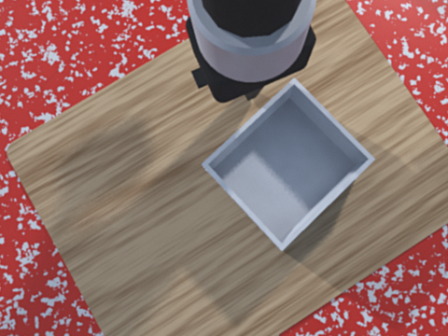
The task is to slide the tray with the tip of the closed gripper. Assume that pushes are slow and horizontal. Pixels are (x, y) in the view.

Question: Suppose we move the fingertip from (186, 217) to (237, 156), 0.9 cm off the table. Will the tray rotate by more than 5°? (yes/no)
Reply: yes
